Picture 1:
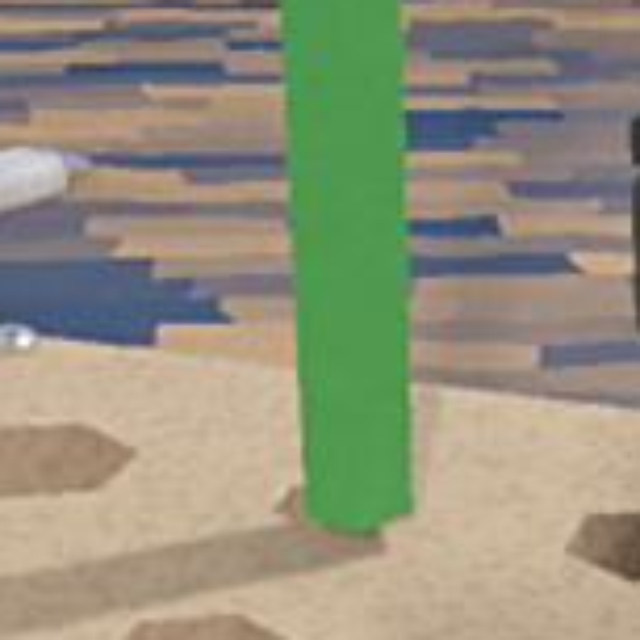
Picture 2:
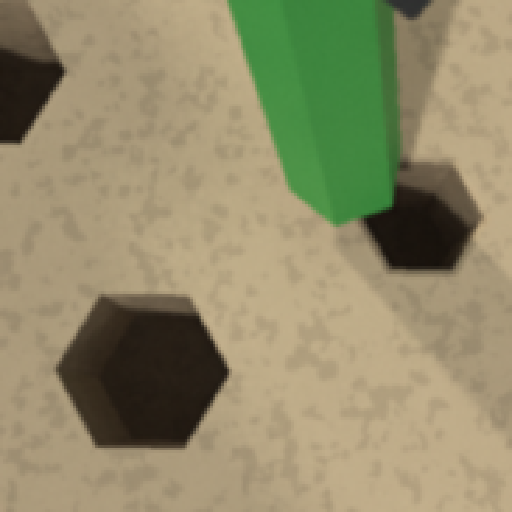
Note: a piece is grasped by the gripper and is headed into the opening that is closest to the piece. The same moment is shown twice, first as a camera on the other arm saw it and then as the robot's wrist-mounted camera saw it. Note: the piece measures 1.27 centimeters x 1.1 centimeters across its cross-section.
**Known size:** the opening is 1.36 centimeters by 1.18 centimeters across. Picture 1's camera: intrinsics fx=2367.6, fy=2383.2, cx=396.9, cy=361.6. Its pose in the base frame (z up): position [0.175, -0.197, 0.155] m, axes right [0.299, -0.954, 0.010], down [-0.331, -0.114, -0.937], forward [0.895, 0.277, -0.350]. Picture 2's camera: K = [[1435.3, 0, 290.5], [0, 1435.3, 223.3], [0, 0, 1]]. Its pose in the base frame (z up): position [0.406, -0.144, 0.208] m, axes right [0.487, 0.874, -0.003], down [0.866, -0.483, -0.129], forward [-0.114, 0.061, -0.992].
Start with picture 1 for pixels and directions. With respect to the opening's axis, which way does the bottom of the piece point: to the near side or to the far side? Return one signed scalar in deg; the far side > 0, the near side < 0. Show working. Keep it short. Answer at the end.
If it were straight, the piece would be seen about 66° from end-on
It's seen about 58° from end-on
Its upper end leans 66 - 58 = 8° to the near side, so its bottom points to the far side
Answer: 8
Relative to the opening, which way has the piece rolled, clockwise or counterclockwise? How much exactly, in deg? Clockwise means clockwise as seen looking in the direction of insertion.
21° counterclockwise
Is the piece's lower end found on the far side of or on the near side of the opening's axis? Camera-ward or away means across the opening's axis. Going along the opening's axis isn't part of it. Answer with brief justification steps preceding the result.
Bottom at (357, 501), opening at (332, 500)
Gap along the axis ≈ 3.9 mm
Pushed straight in, it lands at (357, 536)
Its miss has a component of 35.9 px to the near side
Scale that way ≈ 3.94 px/mm
Offset = 35.9 / 3.94 = 9.1 mm
Answer: near side
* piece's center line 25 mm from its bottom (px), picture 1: (349, 283)
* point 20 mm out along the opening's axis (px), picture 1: (333, 322)
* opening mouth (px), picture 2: (422, 215)
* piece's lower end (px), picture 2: (345, 170)
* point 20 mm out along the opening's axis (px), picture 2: (440, 186)
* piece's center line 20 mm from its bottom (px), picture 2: (334, 108)
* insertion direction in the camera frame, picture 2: [0.00, 0.13, 0.99]
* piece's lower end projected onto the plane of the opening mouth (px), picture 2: (344, 176)
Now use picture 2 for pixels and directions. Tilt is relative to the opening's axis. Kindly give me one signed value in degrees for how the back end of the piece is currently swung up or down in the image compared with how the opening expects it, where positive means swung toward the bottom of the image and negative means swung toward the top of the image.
-7°
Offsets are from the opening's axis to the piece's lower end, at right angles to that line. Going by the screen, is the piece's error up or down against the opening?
The error is up on the screen.
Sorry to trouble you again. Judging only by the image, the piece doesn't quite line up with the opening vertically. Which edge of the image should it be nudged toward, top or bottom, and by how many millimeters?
Bottom, 4.2 mm
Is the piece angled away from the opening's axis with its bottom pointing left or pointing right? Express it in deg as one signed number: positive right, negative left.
5
